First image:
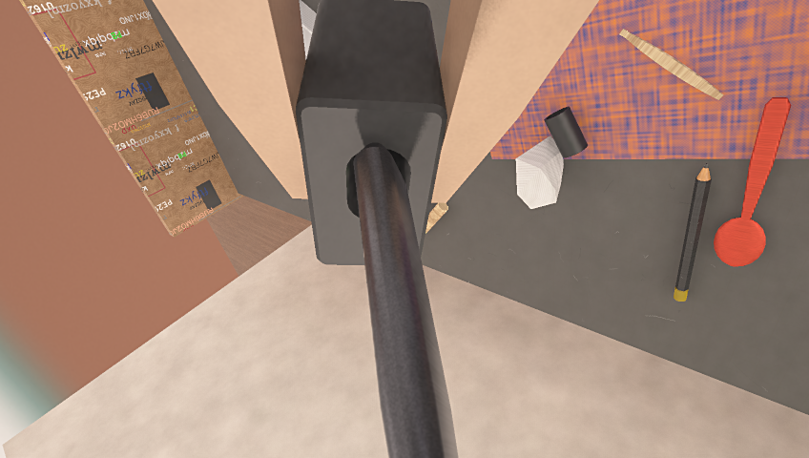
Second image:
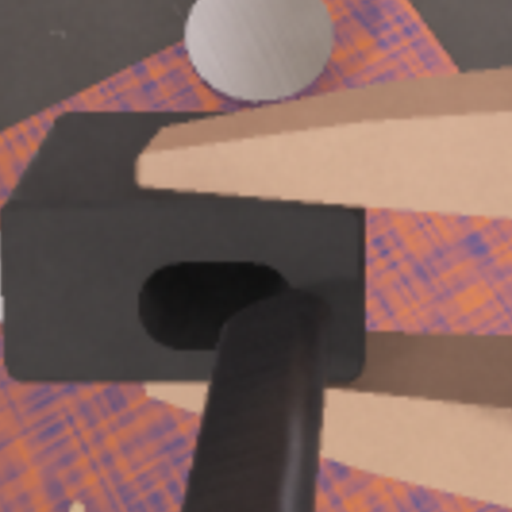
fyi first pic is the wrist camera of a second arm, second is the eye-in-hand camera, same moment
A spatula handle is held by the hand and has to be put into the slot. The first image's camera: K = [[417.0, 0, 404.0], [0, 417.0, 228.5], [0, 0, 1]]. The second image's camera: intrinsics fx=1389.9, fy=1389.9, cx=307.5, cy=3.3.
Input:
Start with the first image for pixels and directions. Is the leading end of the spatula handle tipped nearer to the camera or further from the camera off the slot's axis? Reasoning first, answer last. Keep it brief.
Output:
If it were straight, the spatula handle would be seen about 41° from end-on
It's seen about 46° from end-on
Its back end leans 46 - 41 = 5° further from the camera, so its leading end points nearer to the camera
So: nearer
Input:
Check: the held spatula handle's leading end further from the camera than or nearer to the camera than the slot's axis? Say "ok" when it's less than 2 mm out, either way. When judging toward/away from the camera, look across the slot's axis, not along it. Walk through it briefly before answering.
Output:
The first image: leading end at (378, 159), slot at (378, 188)
The second image: leading end at (279, 308), slot at (216, 306)
Let g be the gap along the axis, d the offset away from the first image's camera, and s the offset to the right in the first image
s ≈ 0.1 mm
In the first image it looks -5.1 mm out along the axis: 0.71 g + 0.7 d = -5.1
In the second image it looks 7.9 mm across the axis (right is positive): -0.98 d + 0.18 s = 7.9
Solving: g = 0.7 mm, d = -8.0 mm
So: nearer
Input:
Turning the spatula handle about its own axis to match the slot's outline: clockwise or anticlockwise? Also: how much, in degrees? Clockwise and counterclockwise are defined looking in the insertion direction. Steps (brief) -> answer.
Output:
Across its leading end, its midline runs from (368, 163) to (389, 156)
Matched to the slot, that would run from (367, 160) to (389, 159)
So it's rolled about 22° anticlockwise
So: clockwise, 22°
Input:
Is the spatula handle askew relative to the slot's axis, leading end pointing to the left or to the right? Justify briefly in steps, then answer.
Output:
Leading end at (378, 159)
30 mm back along its center line: (403, 314)
If it were straight, that would be at (377, 309)
The difference has a component of 26.0 px to the right
At about 7.29 px/mm, that's 26.0 / 7.29 = 3.6 mm
Its back end leans asin(3.6 / 30) = 7° that way, so its leading end points to the left
So: left
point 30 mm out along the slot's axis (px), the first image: (376, 330)
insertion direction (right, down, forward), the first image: [-0.03, -0.77, 0.63]
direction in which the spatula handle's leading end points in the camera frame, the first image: [-0.15, -0.81, 0.56]
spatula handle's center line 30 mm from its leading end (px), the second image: (255, 458)
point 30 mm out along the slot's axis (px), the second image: (199, 426)
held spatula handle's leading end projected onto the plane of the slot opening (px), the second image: (279, 306)
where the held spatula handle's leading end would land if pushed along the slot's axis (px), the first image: (378, 157)
